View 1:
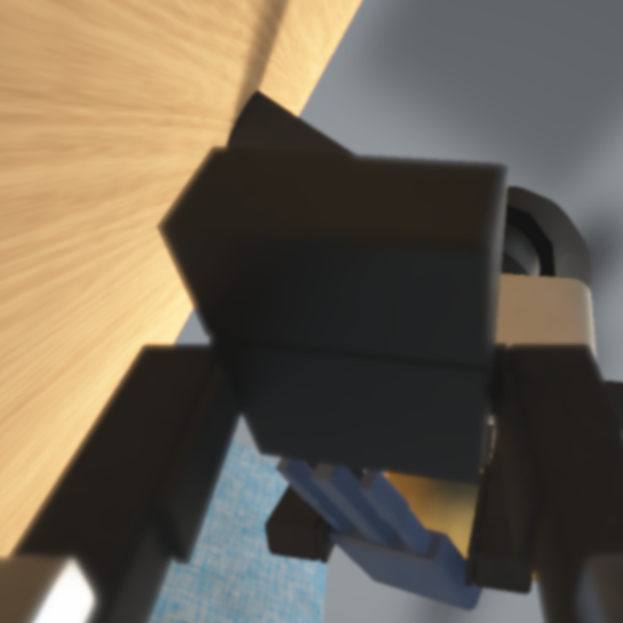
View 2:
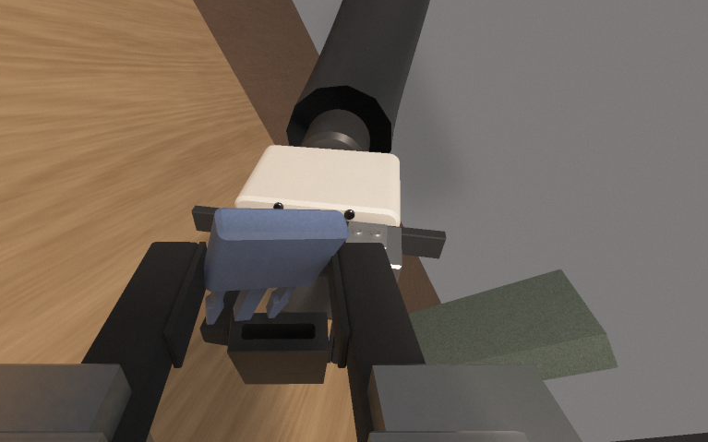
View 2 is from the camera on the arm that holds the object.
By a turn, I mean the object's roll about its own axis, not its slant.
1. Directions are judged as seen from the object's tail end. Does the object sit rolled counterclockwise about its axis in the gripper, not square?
yes
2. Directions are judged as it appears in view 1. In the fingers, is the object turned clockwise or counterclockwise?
clockwise
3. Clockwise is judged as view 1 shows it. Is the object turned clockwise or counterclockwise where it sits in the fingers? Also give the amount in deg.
clockwise, 13°
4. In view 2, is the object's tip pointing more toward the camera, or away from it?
away
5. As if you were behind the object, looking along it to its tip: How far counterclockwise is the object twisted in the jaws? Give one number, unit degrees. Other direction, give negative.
13
